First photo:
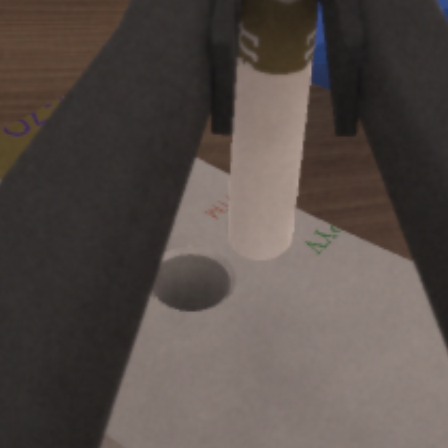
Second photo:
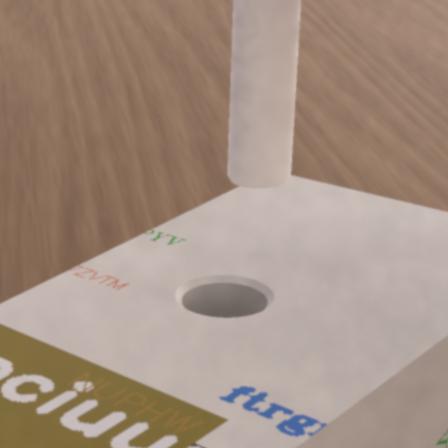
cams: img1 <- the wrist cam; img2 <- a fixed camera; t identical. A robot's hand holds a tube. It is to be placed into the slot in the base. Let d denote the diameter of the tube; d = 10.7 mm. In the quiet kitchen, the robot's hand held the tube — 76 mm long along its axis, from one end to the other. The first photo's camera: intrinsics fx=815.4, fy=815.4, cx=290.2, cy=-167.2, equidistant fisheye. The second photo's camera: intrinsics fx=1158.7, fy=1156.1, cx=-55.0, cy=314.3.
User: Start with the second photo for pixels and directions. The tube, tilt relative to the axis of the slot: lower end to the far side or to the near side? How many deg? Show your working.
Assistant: If it were straight, the tube would be seen about 69° from end-on
It's seen about 71° from end-on
Its tail end leans 71 - 69 = 2° to the far side, so its lower end points to the near side
Answer: near side, 2°

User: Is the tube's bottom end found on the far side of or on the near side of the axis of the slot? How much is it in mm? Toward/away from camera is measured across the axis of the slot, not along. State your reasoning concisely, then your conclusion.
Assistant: The second photo: lower end at (258, 179), slot at (224, 295)
The first photo: lower end at (259, 239), slot at (190, 278)
Let g be the gap along the axis, d the offset away from the second photo's camera, and s the offset to the right in the second photo
s ≈ 5.1 mm
In the second photo it looks 20.5 mm out along the axis: 0.9 g + 0.44 d - 0.01 s = 20.5
In the first photo it looks 11.7 mm across the axis (right is positive): 0.99 d - 0.13 s = 11.7
Solving: g = 16.7 mm, d = 12.5 mm
Answer: far side, 12.5 mm

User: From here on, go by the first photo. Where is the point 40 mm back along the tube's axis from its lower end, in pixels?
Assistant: (276, 41)

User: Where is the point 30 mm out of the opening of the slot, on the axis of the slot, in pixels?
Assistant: (185, 157)

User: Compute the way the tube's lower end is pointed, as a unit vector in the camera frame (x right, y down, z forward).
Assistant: [-0.08, 0.95, 0.29]

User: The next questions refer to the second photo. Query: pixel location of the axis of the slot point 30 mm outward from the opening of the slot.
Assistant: (229, 130)

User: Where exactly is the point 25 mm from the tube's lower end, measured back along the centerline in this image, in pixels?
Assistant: (265, 36)

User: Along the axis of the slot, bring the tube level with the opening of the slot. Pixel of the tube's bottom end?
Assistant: (254, 266)

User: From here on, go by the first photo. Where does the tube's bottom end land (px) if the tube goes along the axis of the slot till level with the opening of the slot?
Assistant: (257, 302)

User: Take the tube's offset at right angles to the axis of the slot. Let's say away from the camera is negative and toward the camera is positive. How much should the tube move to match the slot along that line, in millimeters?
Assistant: -6.0 mm

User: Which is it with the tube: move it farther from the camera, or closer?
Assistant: Move it farther from the camera, 6.0 mm.

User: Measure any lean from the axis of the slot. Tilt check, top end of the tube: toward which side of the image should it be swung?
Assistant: Left

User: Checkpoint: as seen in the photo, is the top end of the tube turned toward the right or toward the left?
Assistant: right
